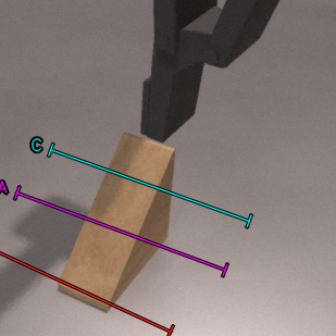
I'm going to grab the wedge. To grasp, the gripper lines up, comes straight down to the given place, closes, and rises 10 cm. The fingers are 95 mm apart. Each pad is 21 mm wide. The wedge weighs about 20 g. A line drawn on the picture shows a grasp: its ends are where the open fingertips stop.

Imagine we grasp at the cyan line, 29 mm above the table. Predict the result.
It's held firmly, and lifts cleanly.
